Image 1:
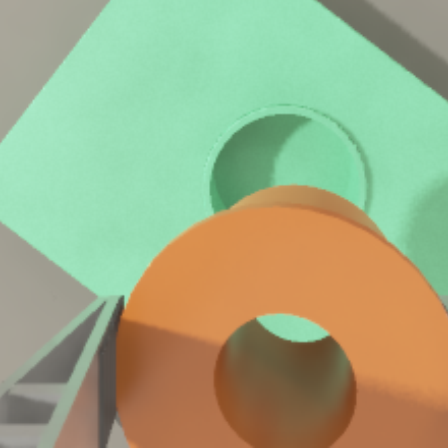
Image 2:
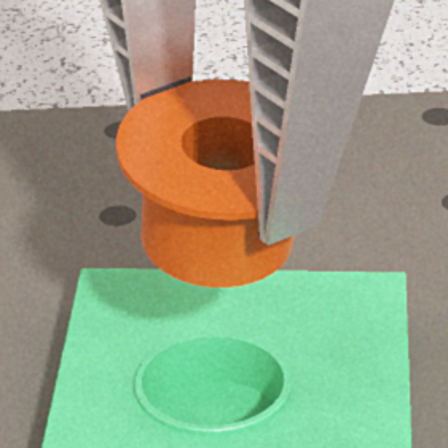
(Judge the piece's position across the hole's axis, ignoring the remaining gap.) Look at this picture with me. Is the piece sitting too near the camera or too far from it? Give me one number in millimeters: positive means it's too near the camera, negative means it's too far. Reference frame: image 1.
-2 mm
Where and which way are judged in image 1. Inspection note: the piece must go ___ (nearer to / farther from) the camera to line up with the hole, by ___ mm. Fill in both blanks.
Nearer to, 2 mm
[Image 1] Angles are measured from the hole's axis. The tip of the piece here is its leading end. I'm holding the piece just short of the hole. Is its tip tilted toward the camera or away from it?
Away from the camera.
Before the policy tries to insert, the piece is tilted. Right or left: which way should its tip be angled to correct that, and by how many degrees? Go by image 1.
Left, 8 degrees
